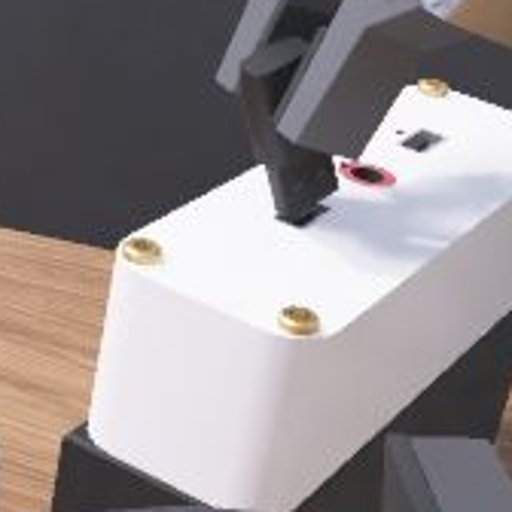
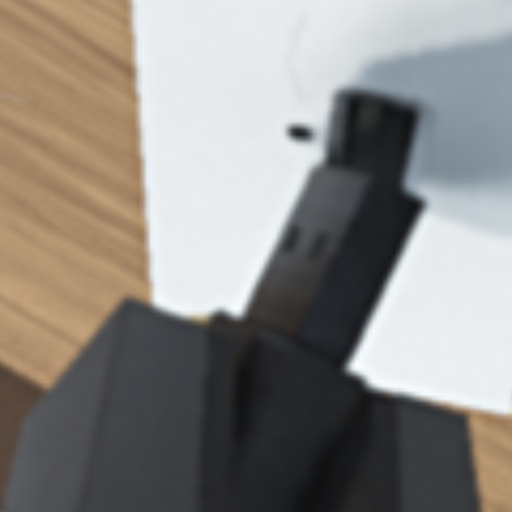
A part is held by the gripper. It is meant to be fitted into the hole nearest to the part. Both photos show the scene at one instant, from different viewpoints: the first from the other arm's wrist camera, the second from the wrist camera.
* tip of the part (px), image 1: x=307, y=200
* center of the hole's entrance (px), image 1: x=304, y=213
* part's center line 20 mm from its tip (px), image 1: x=287, y=110
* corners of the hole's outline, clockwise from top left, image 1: x=277, y=218, x=308, y=199, x=331, y=208, x=300, y=228
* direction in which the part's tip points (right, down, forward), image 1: [0.23, 0.76, 0.61]
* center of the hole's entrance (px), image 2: x=376, y=146
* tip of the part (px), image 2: x=369, y=180
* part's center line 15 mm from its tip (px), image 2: x=272, y=381
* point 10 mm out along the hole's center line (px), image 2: x=348, y=277
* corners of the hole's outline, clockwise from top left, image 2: x=347, y=93, x=422, y=108, x=402, y=195, x=334, y=181
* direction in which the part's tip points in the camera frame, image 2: [0.43, -0.90, 0.07]
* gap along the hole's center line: 2.7 mm
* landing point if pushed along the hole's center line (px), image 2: x=376, y=146
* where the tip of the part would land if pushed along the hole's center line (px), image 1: x=304, y=213
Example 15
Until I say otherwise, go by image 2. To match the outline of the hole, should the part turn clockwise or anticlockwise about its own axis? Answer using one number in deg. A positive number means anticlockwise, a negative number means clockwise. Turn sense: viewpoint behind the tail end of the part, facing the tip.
+25
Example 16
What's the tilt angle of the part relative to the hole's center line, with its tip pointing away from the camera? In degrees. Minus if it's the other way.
-21
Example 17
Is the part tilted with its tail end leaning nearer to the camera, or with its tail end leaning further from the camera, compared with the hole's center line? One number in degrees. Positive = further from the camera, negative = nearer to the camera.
+21
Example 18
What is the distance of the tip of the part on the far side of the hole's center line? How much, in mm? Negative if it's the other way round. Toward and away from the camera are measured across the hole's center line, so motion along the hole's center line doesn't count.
0.0
